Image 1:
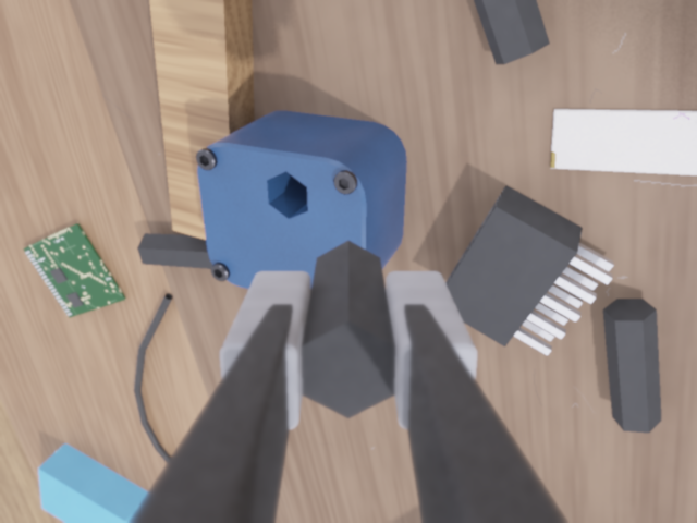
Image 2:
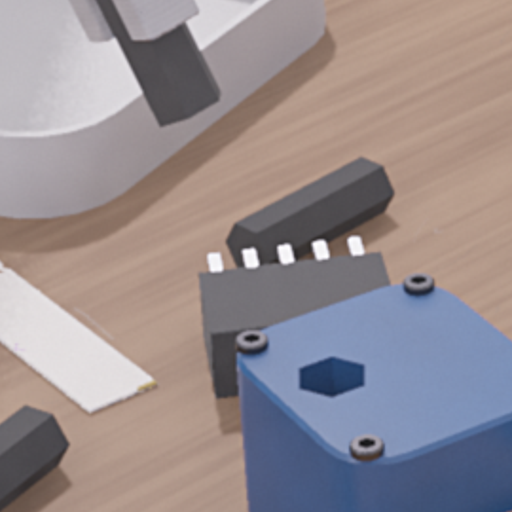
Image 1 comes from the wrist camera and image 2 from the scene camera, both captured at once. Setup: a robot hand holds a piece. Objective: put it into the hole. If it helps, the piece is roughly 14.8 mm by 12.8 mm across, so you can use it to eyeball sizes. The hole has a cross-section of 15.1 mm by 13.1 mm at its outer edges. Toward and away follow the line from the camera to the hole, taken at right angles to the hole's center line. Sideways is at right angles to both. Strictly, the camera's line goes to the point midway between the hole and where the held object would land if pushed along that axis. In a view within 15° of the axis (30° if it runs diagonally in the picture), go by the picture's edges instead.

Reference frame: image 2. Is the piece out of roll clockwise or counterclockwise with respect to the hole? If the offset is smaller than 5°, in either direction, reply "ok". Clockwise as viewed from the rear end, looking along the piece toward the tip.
ok
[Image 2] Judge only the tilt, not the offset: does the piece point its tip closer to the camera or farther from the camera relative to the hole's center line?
Closer
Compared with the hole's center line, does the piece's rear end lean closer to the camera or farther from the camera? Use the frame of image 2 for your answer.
Farther
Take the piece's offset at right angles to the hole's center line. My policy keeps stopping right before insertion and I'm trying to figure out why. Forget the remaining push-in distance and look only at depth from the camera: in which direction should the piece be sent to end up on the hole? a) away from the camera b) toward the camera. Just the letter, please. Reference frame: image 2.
b
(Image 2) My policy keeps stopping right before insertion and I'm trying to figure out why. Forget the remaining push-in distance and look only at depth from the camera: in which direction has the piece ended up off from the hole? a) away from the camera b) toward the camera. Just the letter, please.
a
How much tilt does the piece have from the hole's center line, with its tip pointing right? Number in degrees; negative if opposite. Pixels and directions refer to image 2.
22
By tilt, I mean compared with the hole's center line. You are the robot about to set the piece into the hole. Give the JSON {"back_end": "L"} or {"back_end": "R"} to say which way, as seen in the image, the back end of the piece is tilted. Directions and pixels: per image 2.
{"back_end": "L"}
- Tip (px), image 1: [348, 275]
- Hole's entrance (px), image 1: [287, 195]
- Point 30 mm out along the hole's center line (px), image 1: [230, 240]
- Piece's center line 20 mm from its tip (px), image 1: [348, 311]
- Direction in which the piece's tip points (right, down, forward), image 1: [0.00, -0.29, 0.96]
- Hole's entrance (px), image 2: [331, 376]
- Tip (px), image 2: [190, 109]
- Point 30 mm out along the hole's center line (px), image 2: [324, 245]
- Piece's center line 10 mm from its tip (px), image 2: [168, 65]
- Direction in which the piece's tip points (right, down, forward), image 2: [0.40, 0.88, 0.27]
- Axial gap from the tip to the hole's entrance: 45.1 mm
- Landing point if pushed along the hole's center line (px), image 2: [206, 304]
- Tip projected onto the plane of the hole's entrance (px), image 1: [415, 193]
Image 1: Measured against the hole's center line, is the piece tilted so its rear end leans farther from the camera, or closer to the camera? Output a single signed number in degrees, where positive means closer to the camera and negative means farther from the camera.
25
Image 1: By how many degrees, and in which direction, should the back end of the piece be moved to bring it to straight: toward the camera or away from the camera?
25°, away from the camera
